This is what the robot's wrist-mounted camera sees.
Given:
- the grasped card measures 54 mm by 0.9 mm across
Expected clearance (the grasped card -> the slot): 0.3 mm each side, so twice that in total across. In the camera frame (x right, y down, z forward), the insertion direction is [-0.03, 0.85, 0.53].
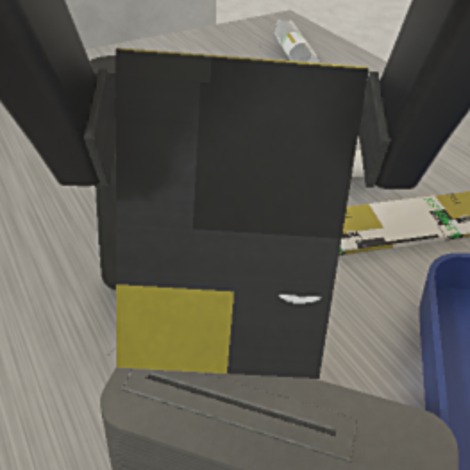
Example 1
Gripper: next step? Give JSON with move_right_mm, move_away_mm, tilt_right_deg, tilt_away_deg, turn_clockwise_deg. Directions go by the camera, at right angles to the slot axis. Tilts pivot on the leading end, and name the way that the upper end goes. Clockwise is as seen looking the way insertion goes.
{"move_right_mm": 5.2, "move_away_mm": -0.2, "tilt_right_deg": -3, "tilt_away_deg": -10, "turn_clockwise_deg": 17}
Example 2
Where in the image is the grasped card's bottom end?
(218, 372)
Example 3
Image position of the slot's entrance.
(237, 402)
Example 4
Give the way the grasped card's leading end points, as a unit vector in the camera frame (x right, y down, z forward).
[-0.08, 0.93, 0.36]
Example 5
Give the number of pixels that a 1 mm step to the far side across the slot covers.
3.3
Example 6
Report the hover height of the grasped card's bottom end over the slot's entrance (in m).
0.0129
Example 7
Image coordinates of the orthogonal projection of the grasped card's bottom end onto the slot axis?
(238, 373)
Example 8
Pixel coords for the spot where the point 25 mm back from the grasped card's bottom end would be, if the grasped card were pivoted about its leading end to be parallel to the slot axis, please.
(218, 307)
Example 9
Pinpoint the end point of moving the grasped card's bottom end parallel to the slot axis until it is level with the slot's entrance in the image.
(218, 401)
